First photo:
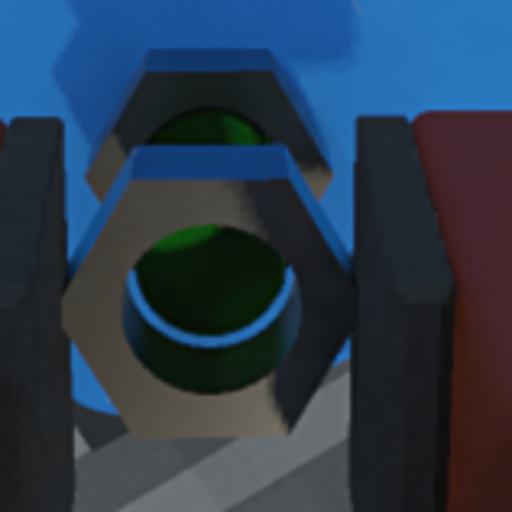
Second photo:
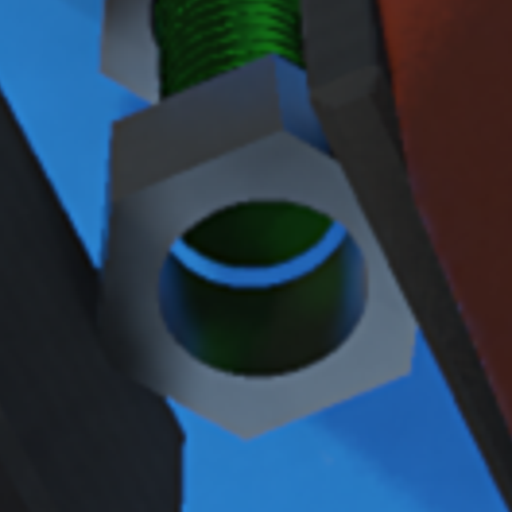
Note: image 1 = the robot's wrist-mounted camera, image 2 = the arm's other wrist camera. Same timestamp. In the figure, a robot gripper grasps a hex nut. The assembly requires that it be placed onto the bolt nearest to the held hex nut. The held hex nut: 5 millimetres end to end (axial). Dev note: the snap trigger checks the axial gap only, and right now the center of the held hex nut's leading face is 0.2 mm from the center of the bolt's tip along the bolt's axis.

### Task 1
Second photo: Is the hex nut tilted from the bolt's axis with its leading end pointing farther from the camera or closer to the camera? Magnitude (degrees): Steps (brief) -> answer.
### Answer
If it were straight, the hex nut would be seen about 31° from end-on
It's seen about 32° from end-on
Its tail end leans 32 - 31 = 1° farther from the camera, so its leading end points closer to the camera
Final answer: 1° closer
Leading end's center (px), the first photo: [210, 266]
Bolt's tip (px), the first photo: [210, 267]
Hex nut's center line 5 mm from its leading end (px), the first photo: [211, 309]
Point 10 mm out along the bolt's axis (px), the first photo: [210, 359]
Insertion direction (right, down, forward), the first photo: [-0.06, -0.23, 0.97]
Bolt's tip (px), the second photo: [254, 197]
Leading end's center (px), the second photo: [254, 201]
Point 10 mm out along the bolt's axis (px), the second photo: [273, 380]
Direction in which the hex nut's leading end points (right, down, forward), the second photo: [-0.10, -0.42, 0.90]
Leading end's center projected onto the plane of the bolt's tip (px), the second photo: [254, 199]
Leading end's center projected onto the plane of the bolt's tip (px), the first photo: [210, 265]
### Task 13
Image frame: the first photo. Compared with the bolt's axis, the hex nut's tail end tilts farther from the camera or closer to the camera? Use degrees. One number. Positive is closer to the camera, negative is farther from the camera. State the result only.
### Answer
0
